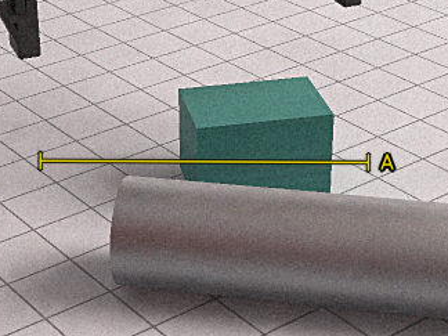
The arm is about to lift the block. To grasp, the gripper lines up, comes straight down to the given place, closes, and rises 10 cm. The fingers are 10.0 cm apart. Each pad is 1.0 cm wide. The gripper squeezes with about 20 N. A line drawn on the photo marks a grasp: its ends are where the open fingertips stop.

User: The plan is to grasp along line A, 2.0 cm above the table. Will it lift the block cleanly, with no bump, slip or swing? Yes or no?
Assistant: No
